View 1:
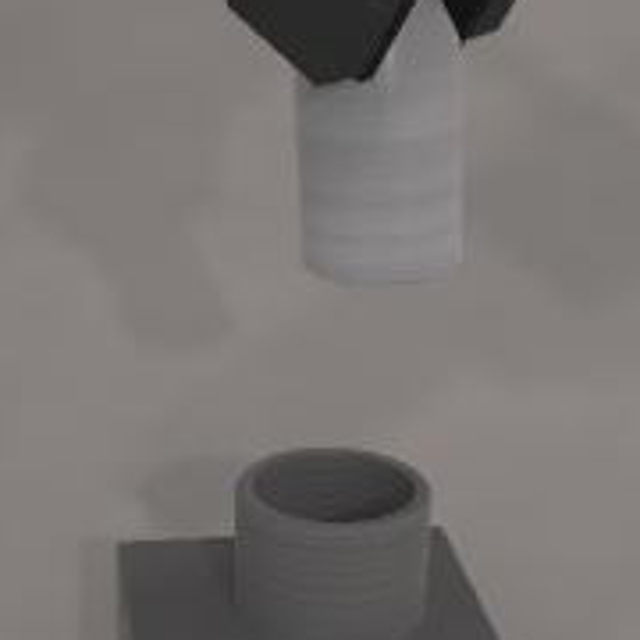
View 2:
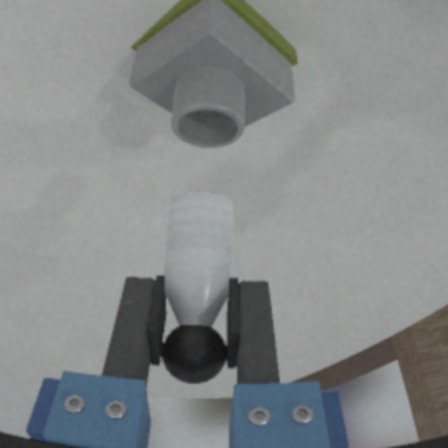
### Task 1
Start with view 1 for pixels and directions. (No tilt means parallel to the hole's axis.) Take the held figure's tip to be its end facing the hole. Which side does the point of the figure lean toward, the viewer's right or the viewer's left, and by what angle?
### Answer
The viewer's right, 4°

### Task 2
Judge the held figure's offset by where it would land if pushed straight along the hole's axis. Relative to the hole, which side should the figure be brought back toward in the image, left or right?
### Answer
Left

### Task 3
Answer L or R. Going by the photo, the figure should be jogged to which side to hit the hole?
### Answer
L

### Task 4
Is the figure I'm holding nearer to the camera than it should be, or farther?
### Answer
It's nearer than it should be.

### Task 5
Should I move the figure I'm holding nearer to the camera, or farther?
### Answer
I should move it farther.
